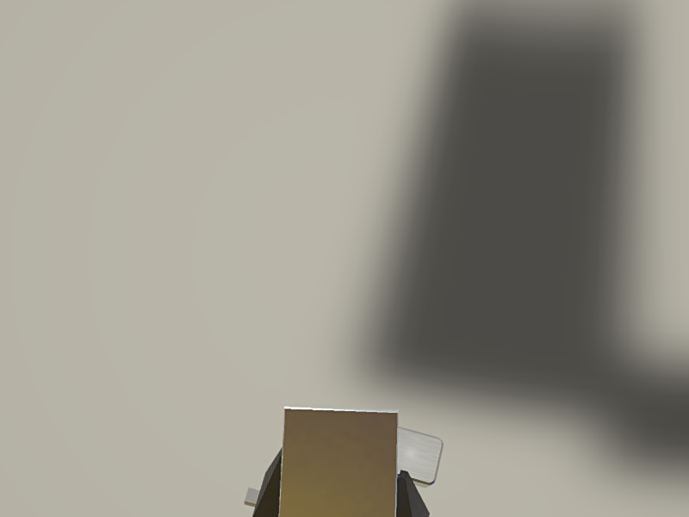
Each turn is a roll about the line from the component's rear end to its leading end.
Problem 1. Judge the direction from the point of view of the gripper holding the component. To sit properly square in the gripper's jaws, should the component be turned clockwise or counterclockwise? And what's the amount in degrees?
Counterclockwise, 11°

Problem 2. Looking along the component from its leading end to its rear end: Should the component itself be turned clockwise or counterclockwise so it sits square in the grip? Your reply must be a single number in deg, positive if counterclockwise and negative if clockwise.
-11

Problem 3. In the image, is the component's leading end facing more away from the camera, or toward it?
Toward
